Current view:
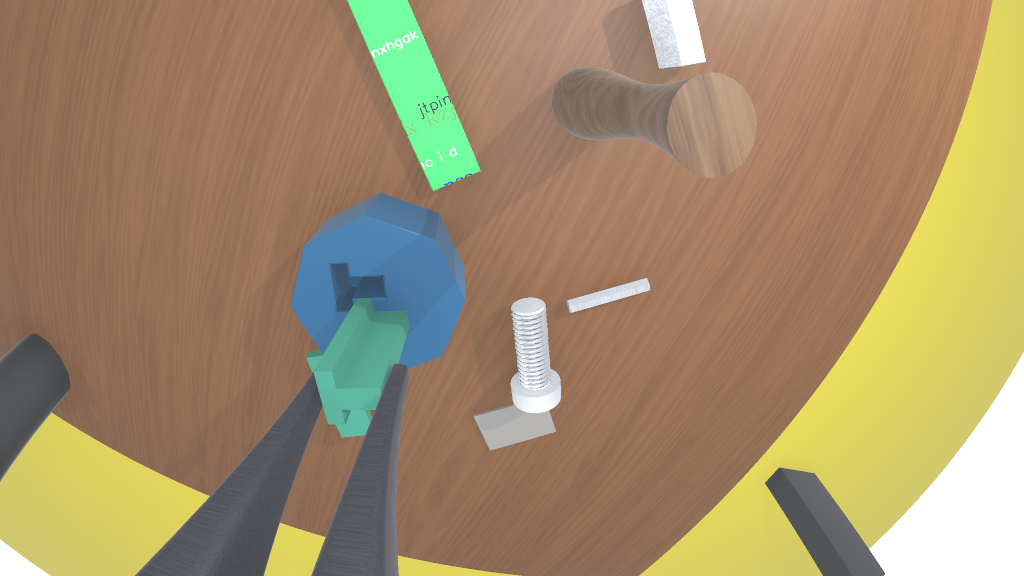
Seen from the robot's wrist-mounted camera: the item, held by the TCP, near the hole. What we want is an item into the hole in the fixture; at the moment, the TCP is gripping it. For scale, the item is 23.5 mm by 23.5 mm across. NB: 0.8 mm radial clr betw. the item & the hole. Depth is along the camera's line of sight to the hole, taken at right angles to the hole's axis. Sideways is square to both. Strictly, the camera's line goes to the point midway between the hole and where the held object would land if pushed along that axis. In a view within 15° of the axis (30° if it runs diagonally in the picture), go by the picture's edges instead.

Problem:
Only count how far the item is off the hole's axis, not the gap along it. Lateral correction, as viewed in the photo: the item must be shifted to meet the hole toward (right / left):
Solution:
Left
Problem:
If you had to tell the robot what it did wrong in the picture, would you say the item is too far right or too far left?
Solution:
I'd say it's too far right.
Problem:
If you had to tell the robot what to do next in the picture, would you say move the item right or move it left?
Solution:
I'd say move it left.
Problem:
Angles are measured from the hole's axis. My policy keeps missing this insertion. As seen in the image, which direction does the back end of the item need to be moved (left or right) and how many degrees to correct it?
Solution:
Right, 4 degrees
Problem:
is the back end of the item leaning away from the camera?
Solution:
no
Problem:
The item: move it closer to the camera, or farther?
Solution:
Closer
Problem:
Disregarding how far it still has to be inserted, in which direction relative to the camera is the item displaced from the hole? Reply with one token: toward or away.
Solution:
away
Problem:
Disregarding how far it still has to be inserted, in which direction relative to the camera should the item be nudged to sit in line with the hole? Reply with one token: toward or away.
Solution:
toward
